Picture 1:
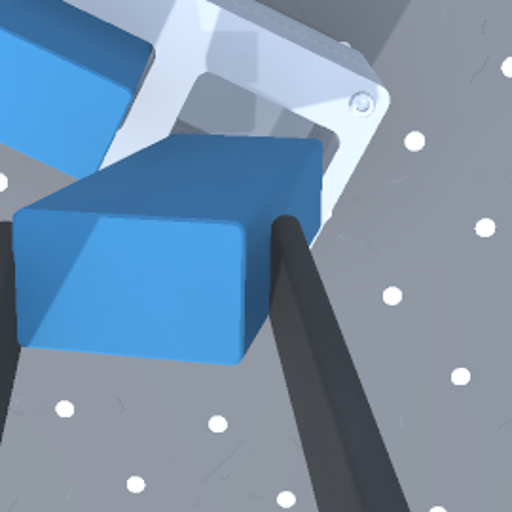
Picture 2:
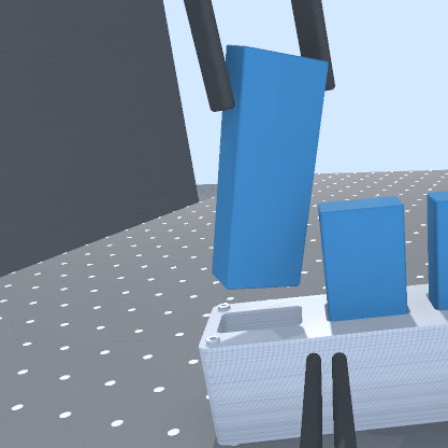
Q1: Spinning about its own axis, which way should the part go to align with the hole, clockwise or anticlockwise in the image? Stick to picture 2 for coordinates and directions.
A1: It should go clockwise.
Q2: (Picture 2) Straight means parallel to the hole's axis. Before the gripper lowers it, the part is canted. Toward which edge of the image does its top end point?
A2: Right
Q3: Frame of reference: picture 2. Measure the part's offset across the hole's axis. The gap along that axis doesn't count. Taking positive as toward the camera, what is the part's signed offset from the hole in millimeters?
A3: -4 mm
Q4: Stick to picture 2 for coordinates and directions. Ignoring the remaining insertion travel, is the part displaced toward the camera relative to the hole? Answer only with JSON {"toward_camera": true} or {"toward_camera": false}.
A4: {"toward_camera": false}
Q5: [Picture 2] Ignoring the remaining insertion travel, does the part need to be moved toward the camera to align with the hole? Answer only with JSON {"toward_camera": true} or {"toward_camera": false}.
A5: {"toward_camera": true}
